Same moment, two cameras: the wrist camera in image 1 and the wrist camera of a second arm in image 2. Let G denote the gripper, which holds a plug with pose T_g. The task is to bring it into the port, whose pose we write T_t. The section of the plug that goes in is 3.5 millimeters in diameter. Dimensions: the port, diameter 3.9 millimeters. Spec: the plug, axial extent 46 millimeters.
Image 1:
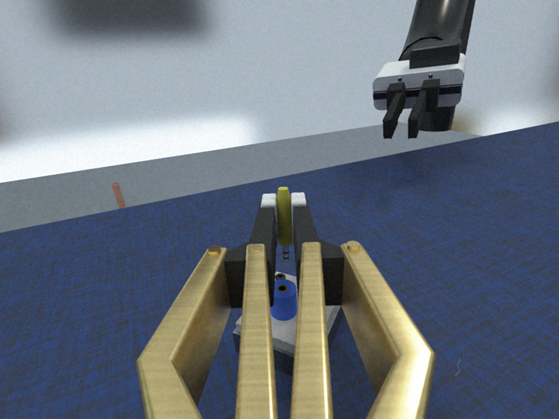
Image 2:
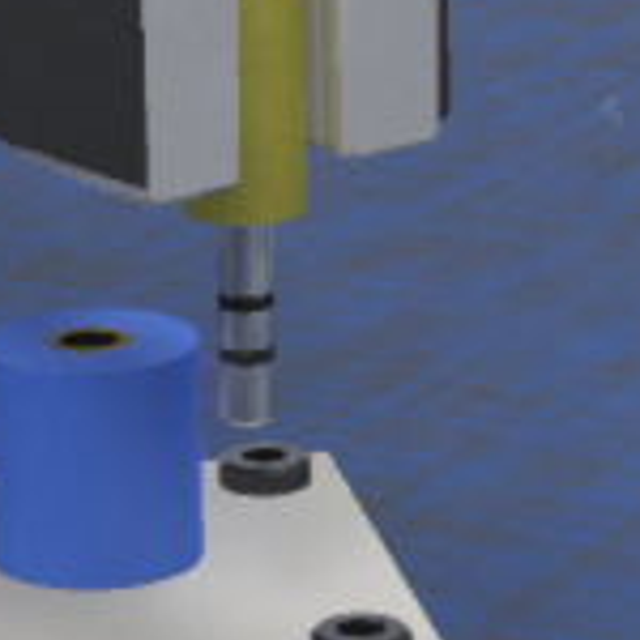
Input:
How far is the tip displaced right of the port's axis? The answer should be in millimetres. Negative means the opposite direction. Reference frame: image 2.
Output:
+10.1
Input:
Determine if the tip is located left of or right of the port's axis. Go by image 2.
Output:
right
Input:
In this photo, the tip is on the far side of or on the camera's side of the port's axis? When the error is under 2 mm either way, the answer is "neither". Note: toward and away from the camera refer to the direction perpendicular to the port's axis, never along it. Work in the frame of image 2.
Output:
camera's side
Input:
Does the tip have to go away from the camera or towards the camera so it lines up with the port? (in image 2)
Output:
away
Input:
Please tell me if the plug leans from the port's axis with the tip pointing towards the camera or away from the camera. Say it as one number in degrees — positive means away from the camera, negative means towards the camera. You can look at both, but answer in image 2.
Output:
+1
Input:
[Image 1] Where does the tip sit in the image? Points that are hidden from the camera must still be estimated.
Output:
(286, 263)
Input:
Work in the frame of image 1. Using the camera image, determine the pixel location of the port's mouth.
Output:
(282, 288)
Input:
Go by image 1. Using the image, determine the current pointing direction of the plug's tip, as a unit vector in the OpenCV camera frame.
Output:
[0.05, 0.91, 0.41]
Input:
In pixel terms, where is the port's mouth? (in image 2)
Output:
(89, 340)
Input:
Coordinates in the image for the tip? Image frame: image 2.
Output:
(248, 420)
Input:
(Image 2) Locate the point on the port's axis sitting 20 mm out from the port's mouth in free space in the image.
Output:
(79, 47)
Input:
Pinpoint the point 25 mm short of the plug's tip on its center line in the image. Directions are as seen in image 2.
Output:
(239, 35)
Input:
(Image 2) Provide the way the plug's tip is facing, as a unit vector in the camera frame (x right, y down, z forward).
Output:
[0.06, 0.95, 0.31]
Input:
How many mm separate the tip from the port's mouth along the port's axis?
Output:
0.2 mm
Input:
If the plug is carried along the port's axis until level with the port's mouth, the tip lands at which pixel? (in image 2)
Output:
(248, 423)
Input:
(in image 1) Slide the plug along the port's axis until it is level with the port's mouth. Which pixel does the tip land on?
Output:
(286, 263)
